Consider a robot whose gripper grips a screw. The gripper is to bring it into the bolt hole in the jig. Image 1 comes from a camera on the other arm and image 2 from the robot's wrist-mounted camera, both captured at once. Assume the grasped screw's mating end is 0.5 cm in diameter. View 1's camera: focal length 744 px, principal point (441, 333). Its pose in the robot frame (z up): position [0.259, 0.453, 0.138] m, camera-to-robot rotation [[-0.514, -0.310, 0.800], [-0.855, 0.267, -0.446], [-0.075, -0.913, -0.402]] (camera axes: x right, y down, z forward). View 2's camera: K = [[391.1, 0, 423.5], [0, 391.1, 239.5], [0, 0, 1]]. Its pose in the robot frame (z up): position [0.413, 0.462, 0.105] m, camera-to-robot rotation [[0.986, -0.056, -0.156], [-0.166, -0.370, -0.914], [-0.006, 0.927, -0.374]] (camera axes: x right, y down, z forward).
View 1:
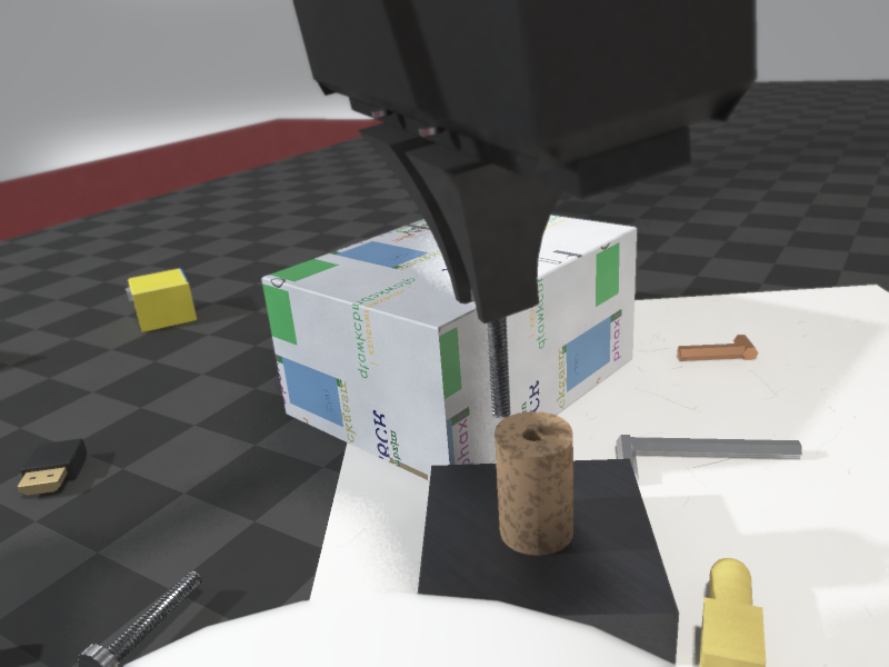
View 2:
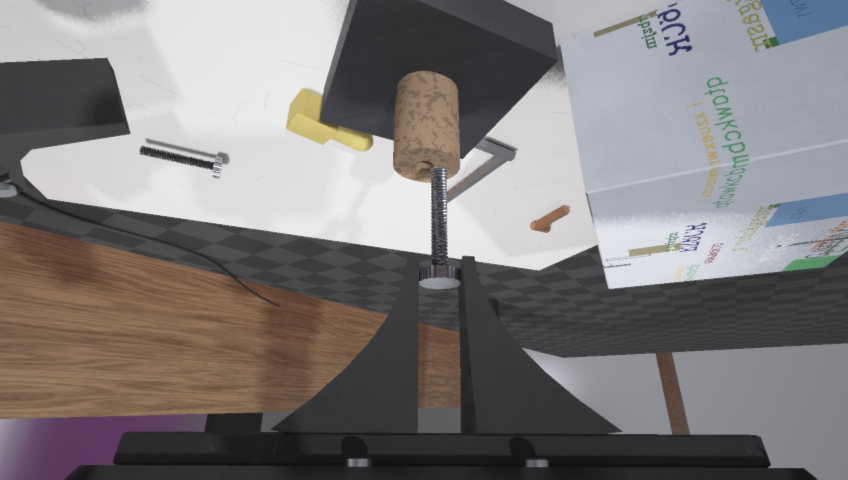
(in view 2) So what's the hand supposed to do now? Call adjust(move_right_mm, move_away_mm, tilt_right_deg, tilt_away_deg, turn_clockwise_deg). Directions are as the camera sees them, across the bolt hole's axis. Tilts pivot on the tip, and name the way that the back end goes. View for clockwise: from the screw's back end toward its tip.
adjust(-4.6, 7.0, 0, 0, 0)
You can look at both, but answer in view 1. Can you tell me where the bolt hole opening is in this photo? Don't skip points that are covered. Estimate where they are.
(534, 434)
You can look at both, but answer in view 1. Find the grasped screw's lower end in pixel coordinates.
(501, 414)
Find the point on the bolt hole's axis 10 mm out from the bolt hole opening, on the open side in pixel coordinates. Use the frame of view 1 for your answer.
(533, 401)
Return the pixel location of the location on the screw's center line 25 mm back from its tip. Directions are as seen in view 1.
(497, 326)
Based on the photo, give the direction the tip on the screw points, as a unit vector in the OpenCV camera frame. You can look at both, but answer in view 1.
[0.08, 0.91, 0.40]
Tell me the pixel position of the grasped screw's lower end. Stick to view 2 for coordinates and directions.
(438, 170)
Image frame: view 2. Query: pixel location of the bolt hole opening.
(424, 166)
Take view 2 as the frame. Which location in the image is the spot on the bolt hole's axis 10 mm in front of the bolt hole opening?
(424, 192)
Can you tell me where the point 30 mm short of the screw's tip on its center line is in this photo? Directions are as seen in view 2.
(439, 261)
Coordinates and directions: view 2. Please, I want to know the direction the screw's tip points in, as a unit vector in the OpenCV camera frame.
[0.01, -0.93, 0.37]
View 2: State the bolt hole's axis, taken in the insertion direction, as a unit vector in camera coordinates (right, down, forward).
[0.01, -0.93, 0.37]
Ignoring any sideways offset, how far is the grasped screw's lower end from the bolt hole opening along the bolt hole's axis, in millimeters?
6 mm
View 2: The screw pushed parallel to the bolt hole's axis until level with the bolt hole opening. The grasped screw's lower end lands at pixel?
(438, 154)
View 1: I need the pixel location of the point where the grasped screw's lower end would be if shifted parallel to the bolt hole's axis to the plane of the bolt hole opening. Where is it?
(502, 433)
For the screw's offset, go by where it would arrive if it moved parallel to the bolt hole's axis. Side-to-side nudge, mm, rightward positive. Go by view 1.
8 mm
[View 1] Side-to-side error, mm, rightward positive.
-8 mm
